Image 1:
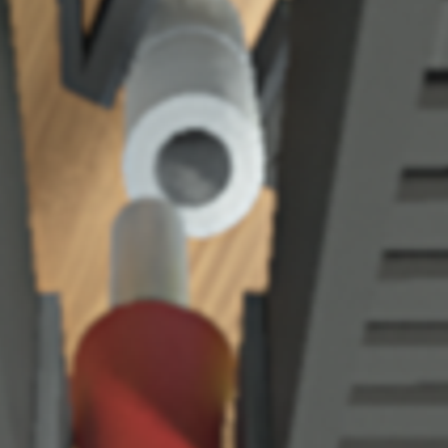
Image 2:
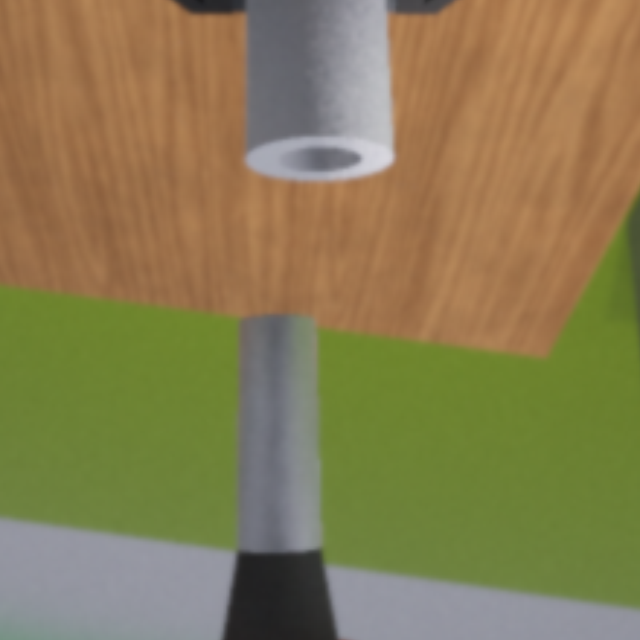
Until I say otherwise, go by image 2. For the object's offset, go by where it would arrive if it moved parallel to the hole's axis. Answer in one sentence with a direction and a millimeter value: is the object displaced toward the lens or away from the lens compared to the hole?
It is displaced 1.7 mm away from the lens.
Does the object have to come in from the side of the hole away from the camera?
Yes
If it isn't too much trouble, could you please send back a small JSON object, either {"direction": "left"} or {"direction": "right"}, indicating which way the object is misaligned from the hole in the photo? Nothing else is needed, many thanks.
{"direction": "left"}
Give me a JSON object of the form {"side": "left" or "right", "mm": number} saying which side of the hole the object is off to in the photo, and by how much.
{"side": "left", "mm": 4.1}
